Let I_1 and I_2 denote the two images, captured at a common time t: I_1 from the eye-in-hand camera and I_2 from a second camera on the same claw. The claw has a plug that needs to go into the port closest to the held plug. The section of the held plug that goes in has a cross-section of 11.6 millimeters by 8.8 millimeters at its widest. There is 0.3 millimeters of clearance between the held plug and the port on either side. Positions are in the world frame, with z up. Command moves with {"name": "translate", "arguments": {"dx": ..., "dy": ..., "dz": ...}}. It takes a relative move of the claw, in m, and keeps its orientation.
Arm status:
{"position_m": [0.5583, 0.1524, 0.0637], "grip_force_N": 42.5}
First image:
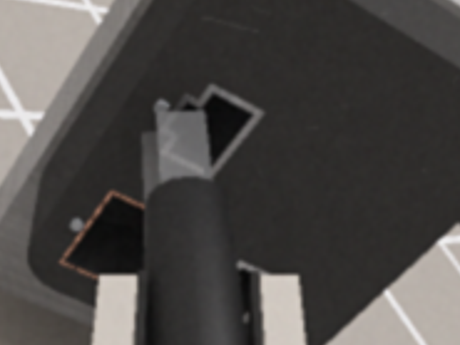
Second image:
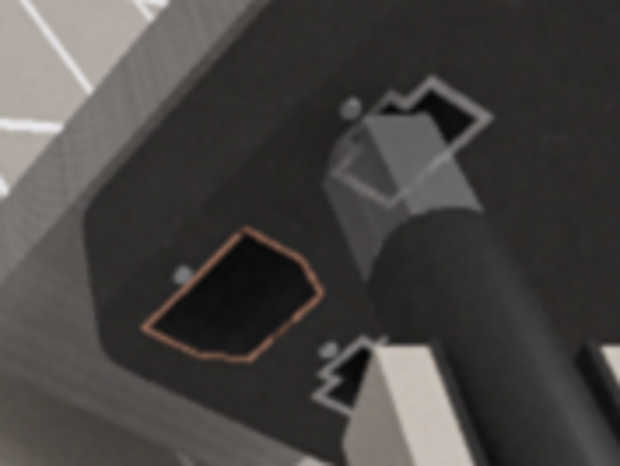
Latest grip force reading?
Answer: 42.5 N
